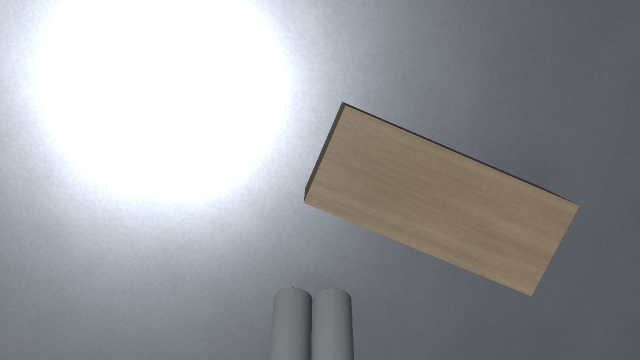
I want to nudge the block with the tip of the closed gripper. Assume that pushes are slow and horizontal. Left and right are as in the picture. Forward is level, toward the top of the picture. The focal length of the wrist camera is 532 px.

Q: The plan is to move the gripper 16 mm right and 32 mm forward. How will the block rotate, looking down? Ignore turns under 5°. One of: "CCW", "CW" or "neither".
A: CW
